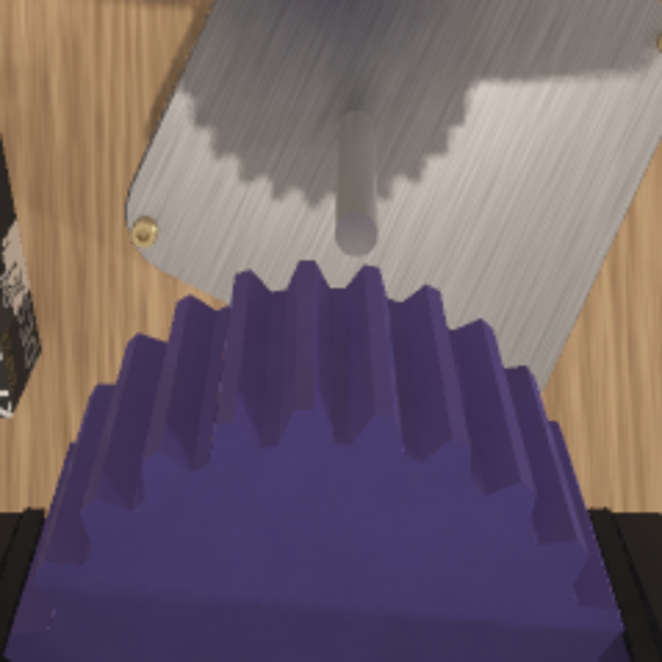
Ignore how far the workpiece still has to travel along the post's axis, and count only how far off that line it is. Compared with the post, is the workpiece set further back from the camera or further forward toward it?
Further back

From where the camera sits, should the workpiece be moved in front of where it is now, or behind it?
in front

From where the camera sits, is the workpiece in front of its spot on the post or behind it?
behind

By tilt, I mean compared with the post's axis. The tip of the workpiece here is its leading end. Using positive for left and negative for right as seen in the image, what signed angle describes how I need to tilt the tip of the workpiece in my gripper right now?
-2°

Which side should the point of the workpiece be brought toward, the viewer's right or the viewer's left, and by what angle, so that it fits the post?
The viewer's right, 2°

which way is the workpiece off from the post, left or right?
left
